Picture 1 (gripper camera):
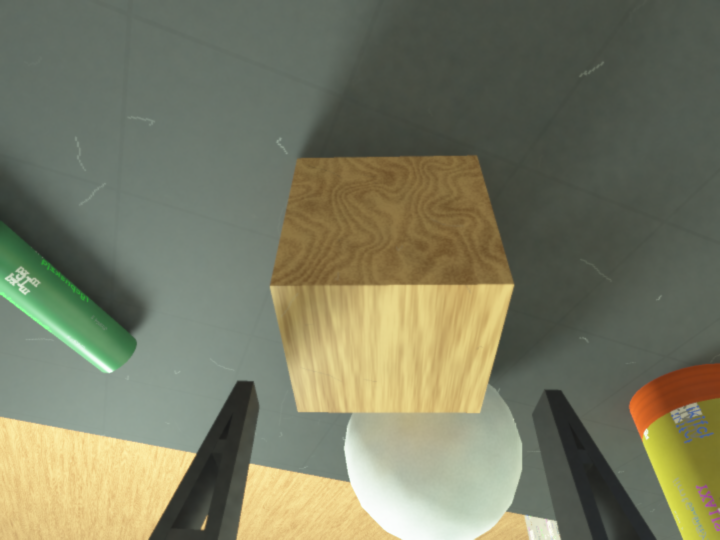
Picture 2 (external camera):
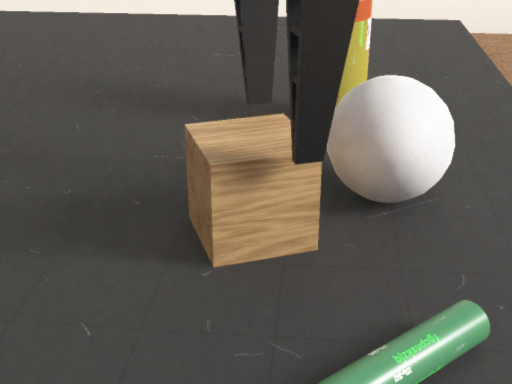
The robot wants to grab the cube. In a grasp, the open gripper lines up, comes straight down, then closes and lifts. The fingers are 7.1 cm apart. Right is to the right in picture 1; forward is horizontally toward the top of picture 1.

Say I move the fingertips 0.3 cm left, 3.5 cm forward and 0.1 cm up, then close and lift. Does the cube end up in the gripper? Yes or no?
No

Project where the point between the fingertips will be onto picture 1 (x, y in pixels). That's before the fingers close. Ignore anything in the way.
[389, 309]

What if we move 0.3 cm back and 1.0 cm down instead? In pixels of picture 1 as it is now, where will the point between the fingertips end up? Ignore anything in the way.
[395, 370]

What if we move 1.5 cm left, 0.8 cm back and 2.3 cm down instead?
[342, 343]

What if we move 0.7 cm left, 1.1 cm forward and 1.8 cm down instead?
[370, 315]

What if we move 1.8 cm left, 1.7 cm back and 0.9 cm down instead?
[329, 403]

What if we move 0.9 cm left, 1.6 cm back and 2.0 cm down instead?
[361, 369]

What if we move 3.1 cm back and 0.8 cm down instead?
[391, 428]

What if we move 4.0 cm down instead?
[392, 284]

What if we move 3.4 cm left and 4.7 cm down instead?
[287, 268]
